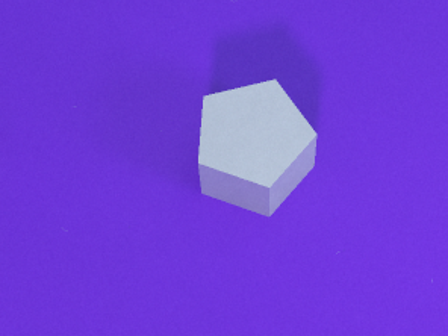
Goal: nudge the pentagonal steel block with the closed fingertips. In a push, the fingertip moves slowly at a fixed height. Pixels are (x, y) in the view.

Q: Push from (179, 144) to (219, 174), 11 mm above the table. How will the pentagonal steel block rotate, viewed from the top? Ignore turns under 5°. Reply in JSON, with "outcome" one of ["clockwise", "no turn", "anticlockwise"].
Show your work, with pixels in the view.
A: In the view, it goes mostly right.
The center of mass is at (253, 147). Projected to the push's height, it's at (253, 155).
The push's line passes below the center of mass.
Pushing right, below the center of mass, turns it counterclockwise.
Answer: {"outcome": "anticlockwise"}
